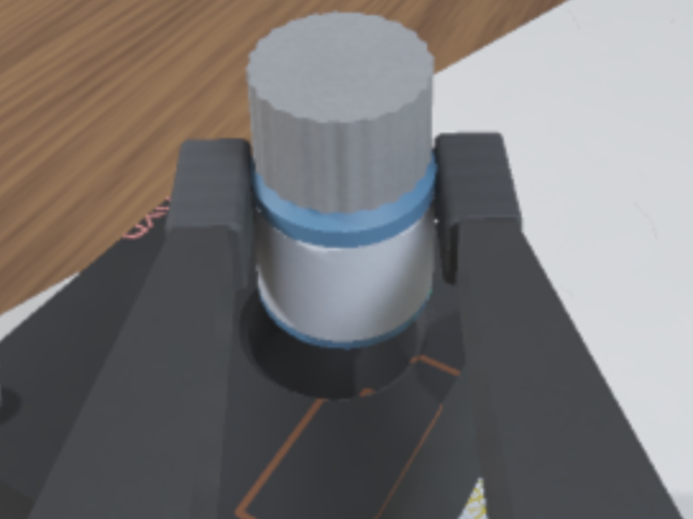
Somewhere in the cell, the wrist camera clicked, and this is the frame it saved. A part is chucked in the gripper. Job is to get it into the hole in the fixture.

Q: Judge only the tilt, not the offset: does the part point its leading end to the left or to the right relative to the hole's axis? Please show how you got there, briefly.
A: Leading end at (345, 287)
30 mm back along its center line: (341, 91)
If it were straight, that would be at (351, 75)
The difference has a component of 10.2 px to the left
At about 9.08 px/mm, that's 10.2 / 9.08 = 1.1 mm
Its top leans asin(1.1 / 30) = 2° that way, so its leading end points to the right
=> Right

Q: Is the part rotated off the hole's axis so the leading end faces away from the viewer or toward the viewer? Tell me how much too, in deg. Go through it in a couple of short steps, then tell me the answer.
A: Leading end at (345, 287)
30 mm back along its center line: (341, 91)
If it were straight, that would be at (351, 75)
The difference has a component of 14.6 px toward the viewer
At about 4.76 px/mm, that's 14.6 / 4.76 = 3.1 mm
Its top leans asin(3.1 / 30) = 6° that way, so its leading end points away from the viewer
=> 6 deg away

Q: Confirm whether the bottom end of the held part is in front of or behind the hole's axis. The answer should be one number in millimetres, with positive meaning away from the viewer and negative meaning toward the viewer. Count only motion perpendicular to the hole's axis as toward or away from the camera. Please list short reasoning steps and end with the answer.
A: Leading end at (345, 287), hole at (333, 323)
Gap along the axis ≈ 11.0 mm
Pushed straight in, it lands at (343, 356)
Its miss has a component of 32.1 px toward the viewer
Scale that way ≈ 5.85 px/mm
Offset = 32.1 / 5.85 = 5.5 mm
=> -5.5

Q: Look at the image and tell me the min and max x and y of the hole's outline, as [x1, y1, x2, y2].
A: [248, 265, 418, 391]

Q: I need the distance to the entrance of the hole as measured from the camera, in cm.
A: 14.3 cm

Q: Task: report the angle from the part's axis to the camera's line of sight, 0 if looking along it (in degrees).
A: 42
